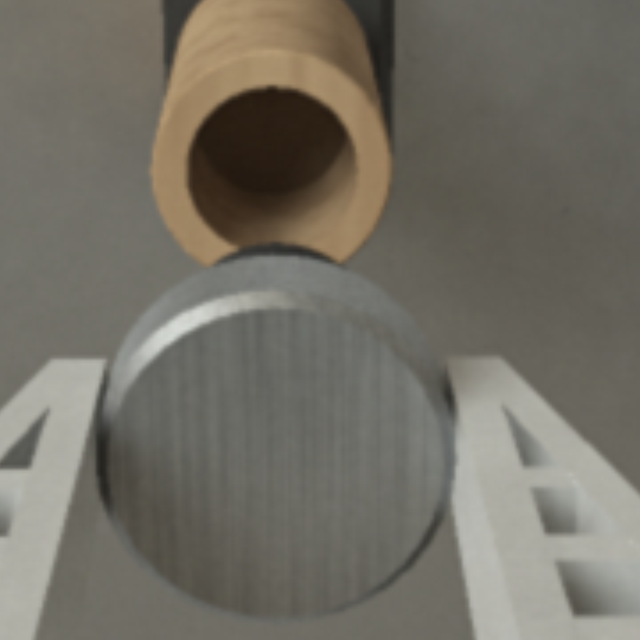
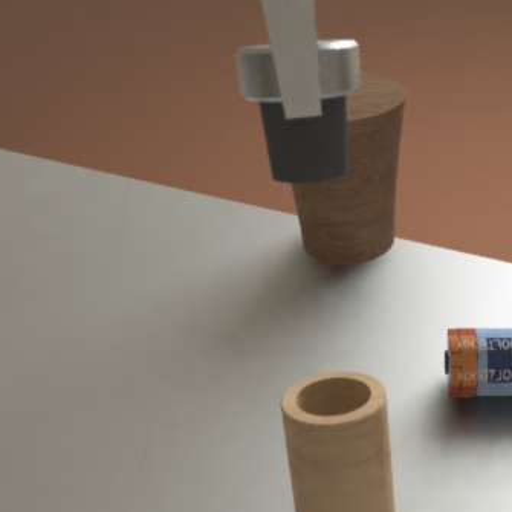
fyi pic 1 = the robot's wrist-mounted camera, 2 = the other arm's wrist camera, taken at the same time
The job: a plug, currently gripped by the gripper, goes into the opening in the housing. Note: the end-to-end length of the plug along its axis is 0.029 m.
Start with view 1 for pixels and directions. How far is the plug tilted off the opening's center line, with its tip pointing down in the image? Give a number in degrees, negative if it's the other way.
0
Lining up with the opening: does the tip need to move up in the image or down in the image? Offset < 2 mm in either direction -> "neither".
neither
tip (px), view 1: (276, 339)
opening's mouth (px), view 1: (272, 171)
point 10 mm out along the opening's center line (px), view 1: (272, 194)
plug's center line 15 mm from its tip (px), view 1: (275, 400)
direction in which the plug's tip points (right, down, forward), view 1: [0.03, -0.39, 0.92]
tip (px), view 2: (310, 174)
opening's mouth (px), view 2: (333, 395)
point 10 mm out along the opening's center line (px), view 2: (330, 362)
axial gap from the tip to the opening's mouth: 60 mm
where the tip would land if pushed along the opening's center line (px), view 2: (333, 396)
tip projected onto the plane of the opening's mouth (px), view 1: (275, 171)
